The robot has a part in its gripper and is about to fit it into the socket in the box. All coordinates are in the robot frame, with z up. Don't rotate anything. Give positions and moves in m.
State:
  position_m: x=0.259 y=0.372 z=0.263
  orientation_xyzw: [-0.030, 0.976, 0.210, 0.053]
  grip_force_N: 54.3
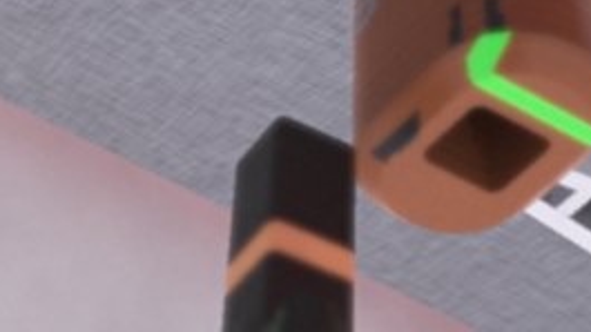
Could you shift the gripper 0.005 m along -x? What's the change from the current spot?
x=-0.005 y=0.000 z=0.000
